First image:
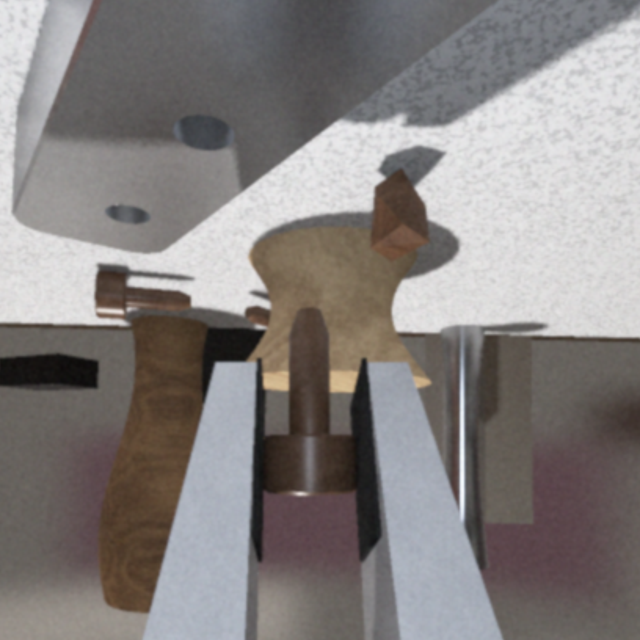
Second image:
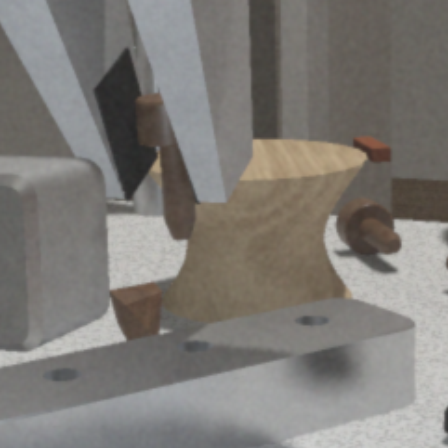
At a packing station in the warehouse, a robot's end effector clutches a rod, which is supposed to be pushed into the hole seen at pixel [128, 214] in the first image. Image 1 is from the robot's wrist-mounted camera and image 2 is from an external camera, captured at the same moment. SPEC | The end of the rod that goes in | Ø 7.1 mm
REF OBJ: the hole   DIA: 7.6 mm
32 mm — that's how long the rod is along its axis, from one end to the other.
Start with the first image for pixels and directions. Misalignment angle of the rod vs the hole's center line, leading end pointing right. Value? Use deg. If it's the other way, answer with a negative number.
-0.9
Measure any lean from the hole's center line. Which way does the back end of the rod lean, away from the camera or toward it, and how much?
Toward the camera, 1.8 degrees.
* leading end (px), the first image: [309, 310]
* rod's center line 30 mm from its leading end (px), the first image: [309, 482]
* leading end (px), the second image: [181, 238]
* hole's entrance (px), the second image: [312, 320]
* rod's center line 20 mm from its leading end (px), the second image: [175, 149]
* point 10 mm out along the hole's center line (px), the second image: [311, 275]
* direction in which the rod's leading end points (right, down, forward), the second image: [0.05, 0.96, 0.28]
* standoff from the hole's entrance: 15.5 mm
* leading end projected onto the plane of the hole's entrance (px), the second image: [183, 304]
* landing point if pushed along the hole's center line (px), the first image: [310, 225]
